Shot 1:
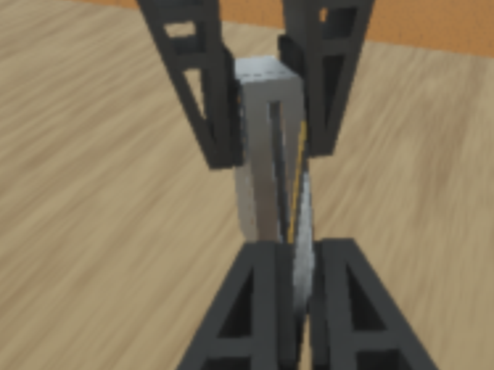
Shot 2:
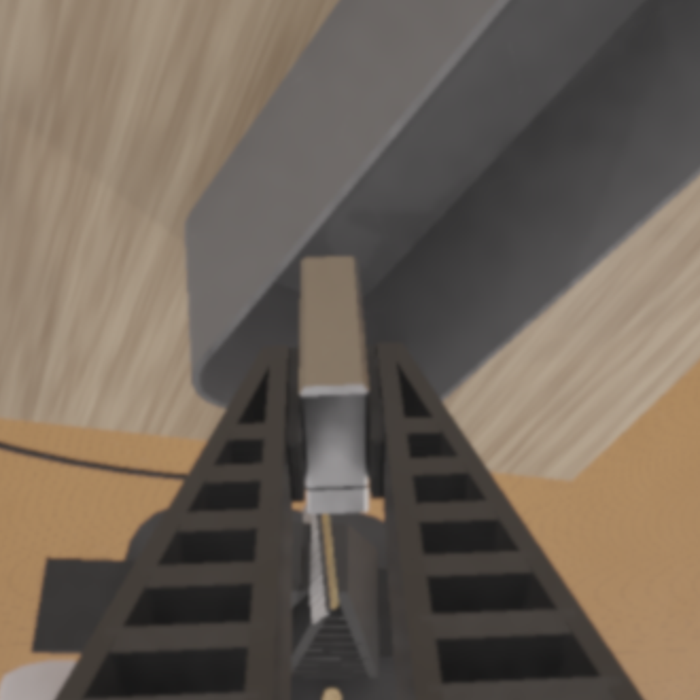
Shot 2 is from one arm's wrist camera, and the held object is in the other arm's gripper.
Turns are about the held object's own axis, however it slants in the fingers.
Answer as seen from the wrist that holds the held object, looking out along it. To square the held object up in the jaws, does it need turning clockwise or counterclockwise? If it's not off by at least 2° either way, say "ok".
counterclockwise
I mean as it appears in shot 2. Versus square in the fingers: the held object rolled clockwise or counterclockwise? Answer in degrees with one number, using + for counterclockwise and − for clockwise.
+7
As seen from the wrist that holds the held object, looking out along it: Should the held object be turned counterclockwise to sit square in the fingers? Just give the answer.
yes
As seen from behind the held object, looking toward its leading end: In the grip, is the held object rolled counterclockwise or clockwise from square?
clockwise
